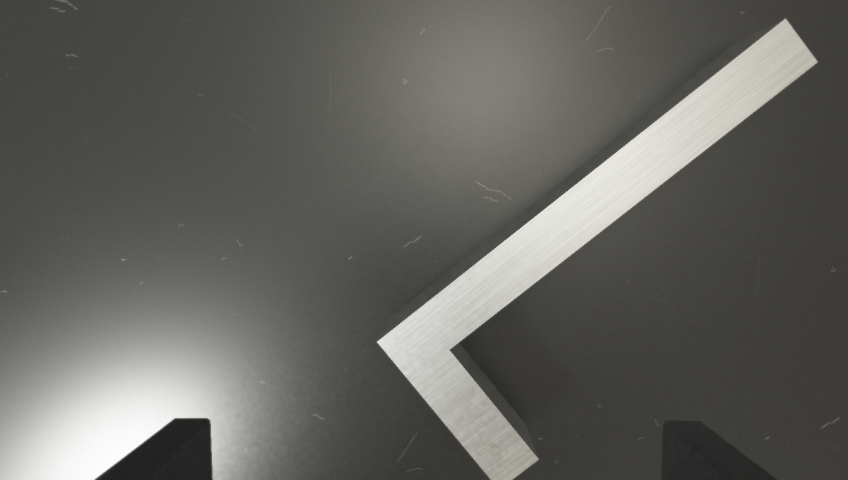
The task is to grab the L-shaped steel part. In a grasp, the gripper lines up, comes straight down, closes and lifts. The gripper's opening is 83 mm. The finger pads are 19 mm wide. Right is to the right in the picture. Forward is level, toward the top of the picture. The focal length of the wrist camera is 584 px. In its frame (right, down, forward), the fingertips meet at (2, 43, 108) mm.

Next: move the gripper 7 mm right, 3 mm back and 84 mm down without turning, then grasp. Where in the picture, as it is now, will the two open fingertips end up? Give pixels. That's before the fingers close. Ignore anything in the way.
(329, 353) and (582, 354)

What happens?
It's held firmly, and lifts cleanly.
